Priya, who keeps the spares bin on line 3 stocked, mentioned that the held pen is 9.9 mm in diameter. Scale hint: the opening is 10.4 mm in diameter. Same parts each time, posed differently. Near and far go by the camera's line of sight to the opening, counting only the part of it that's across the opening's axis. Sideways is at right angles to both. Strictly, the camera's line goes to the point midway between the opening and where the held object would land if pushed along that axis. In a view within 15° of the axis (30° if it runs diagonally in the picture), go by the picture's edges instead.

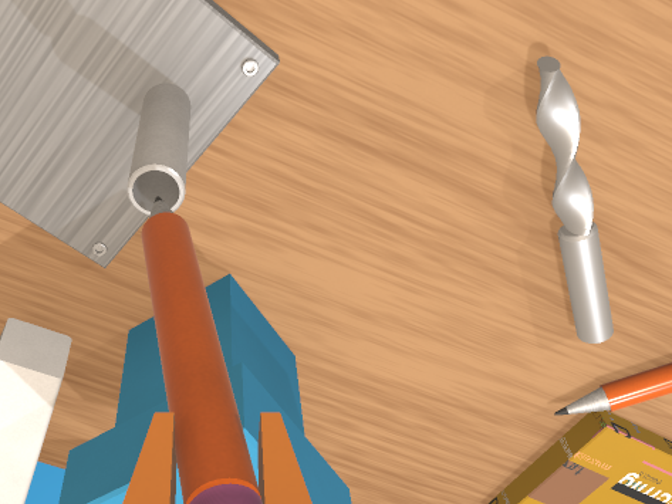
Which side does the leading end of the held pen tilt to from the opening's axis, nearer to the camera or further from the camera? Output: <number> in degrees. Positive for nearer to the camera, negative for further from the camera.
-5
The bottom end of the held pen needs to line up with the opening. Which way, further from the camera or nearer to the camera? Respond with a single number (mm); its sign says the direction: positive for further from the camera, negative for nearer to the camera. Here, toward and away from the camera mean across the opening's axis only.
-1.4
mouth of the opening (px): (156,191)
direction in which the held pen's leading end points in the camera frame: [-0.15, -0.55, 0.82]

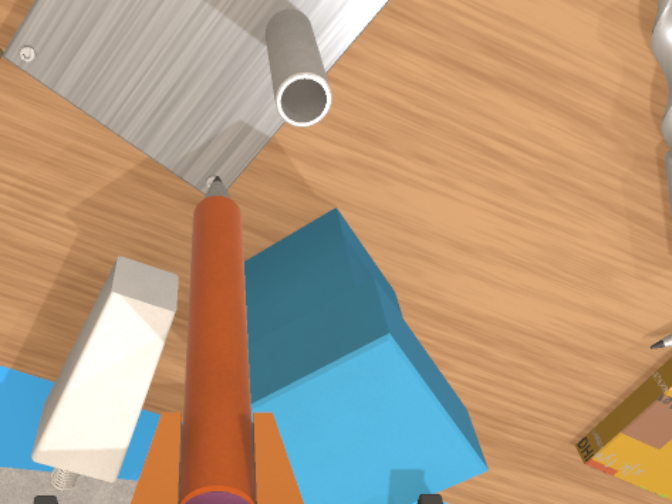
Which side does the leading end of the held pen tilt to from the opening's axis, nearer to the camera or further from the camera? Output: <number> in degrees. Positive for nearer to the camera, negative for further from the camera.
0
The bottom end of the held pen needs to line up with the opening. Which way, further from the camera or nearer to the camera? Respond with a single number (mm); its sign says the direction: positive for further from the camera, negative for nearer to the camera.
-8.7
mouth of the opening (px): (303,101)
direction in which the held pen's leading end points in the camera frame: [0.00, -0.61, 0.79]

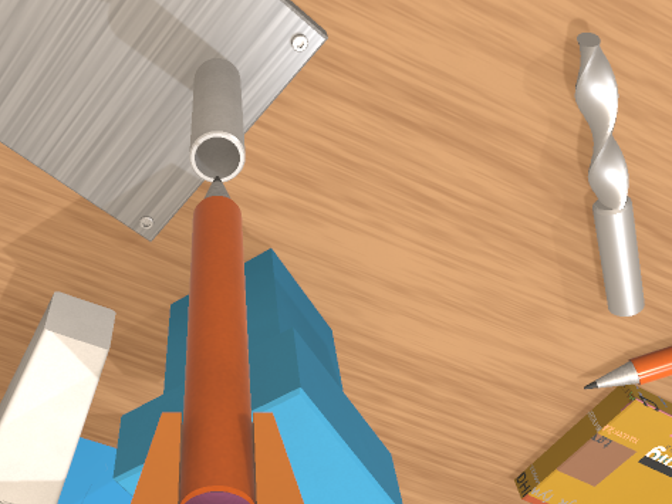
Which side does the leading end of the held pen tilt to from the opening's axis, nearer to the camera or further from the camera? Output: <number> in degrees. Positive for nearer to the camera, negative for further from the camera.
0
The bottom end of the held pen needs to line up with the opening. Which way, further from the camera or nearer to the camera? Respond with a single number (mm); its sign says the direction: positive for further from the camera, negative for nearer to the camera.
0.0
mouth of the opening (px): (217,158)
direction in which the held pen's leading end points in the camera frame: [0.00, -0.61, 0.79]

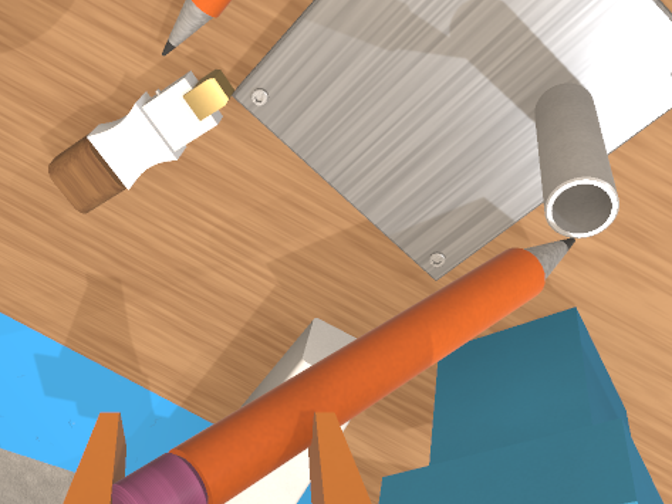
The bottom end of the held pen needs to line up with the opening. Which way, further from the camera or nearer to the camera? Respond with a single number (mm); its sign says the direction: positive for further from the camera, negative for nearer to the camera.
-6.0
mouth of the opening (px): (581,209)
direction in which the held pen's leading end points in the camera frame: [0.76, -0.40, 0.51]

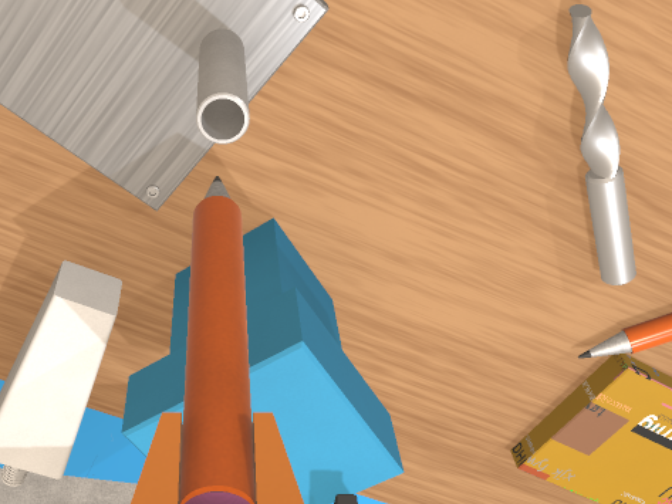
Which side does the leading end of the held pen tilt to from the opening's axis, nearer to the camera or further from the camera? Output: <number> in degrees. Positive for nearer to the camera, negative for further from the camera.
0
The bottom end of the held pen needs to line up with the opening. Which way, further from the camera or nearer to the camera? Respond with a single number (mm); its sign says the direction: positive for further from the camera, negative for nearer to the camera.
-3.8
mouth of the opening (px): (222,119)
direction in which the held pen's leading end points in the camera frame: [0.00, -0.61, 0.79]

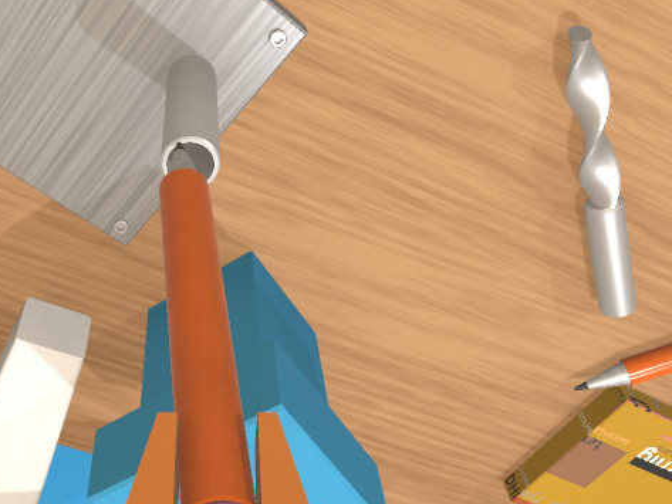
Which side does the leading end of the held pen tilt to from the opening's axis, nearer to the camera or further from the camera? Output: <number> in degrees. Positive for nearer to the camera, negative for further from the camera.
+5
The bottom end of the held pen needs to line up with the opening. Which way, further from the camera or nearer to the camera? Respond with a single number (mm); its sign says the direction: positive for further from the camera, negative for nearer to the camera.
+4.7
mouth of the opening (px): (190,164)
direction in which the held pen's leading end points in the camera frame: [-0.09, -0.68, 0.72]

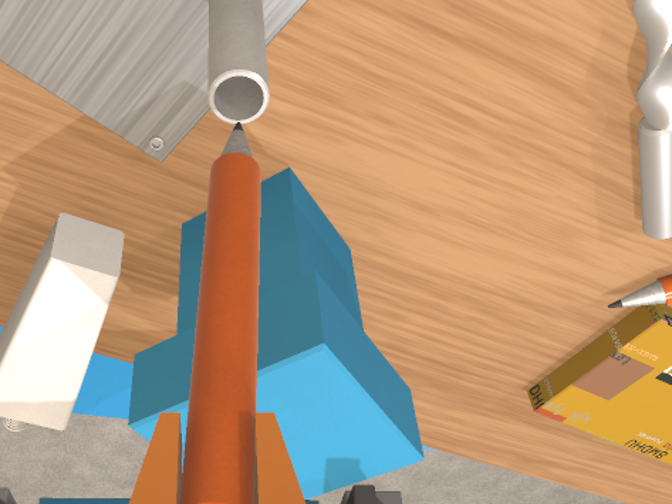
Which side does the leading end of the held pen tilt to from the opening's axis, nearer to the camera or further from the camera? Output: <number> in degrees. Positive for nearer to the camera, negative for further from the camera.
-1
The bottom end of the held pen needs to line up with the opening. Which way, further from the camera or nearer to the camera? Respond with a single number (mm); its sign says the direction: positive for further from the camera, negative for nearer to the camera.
-4.2
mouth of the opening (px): (238,98)
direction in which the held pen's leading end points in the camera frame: [0.05, -0.73, 0.68]
